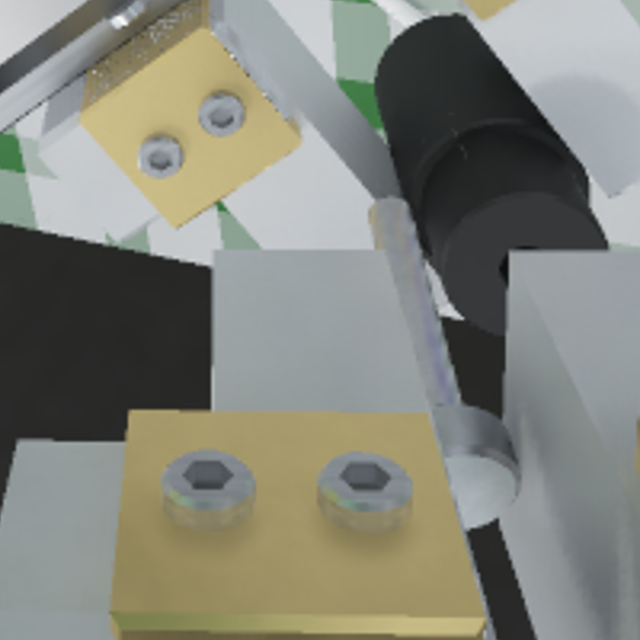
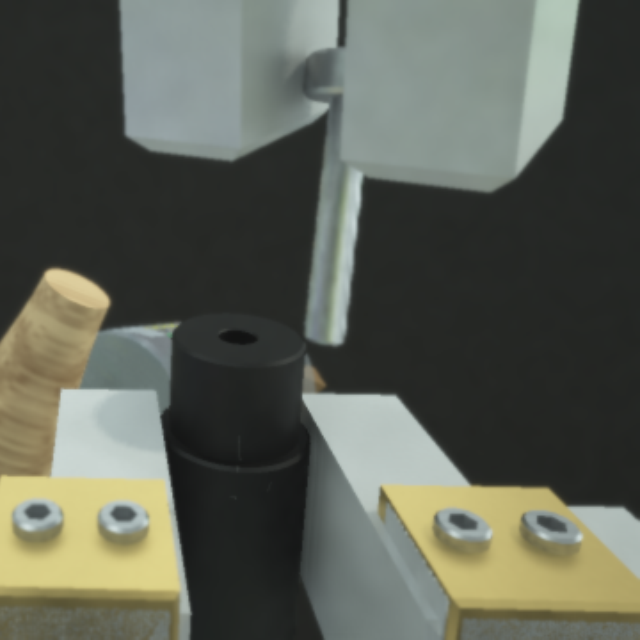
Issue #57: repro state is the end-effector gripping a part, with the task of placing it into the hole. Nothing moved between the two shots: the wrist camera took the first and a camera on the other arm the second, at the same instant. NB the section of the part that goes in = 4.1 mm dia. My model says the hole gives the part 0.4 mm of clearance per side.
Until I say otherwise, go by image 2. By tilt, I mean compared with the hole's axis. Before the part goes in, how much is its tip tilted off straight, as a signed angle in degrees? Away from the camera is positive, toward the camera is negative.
-13°
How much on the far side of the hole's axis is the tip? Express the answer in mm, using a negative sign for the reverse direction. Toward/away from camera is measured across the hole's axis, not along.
-15.7
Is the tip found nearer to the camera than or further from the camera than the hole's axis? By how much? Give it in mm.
15.7 mm nearer
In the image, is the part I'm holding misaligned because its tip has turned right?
No
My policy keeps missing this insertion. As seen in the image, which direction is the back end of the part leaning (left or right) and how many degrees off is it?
Right, 2 degrees
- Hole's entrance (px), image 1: [526, 269]
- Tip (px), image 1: [388, 210]
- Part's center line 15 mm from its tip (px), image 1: [419, 337]
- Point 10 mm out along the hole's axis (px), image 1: [550, 329]
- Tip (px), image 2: [323, 341]
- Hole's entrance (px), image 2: [237, 336]
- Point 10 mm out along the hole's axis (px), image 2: [242, 262]
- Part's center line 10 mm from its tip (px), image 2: [334, 246]
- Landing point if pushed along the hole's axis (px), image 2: [318, 402]
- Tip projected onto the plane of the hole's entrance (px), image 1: [379, 173]
